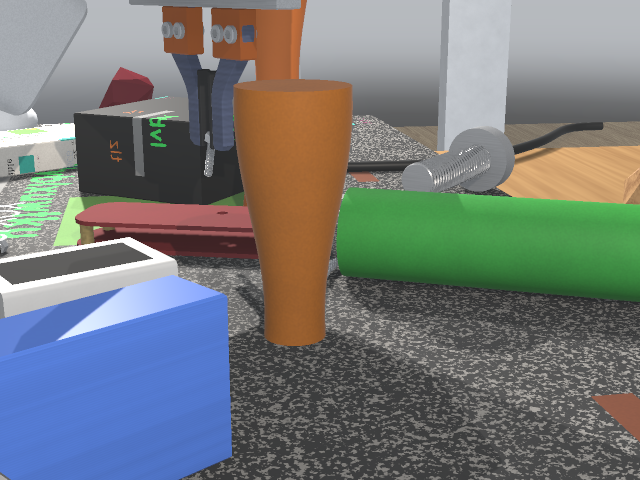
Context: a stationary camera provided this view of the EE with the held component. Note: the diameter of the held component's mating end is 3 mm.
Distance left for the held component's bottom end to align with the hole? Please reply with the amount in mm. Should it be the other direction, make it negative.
-4.9
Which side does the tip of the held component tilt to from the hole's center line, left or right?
left
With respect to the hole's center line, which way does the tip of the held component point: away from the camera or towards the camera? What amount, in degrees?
Can't tell exactly from this view: probably between 9.0 deg towards and 22.0 deg away. A closer look or another angle would help.
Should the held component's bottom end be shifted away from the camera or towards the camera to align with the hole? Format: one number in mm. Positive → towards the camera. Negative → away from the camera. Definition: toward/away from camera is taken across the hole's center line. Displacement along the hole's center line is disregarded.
-5.7
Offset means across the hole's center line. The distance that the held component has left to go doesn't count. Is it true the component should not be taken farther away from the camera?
No
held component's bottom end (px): (208, 174)
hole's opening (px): (222, 212)
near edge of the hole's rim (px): (222, 214)
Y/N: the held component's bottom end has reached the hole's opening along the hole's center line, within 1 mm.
no
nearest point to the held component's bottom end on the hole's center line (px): (221, 171)
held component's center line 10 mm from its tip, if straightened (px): (207, 148)
